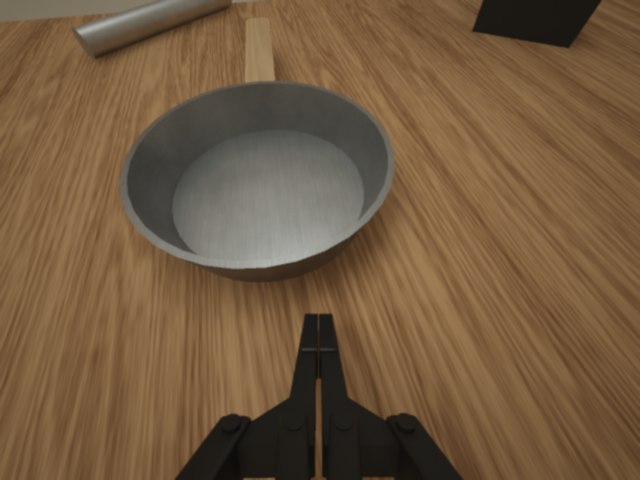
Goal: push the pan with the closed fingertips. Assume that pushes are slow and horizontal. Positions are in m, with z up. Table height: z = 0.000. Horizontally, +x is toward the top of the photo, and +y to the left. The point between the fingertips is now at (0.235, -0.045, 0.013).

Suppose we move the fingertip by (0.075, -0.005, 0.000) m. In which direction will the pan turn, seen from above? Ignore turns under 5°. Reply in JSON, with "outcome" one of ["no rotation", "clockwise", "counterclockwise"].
{"outcome": "counterclockwise"}

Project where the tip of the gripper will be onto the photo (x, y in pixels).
(328, 197)

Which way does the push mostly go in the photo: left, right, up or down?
up

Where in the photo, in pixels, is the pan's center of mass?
(267, 168)

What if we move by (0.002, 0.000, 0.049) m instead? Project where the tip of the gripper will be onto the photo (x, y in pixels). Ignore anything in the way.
(318, 275)
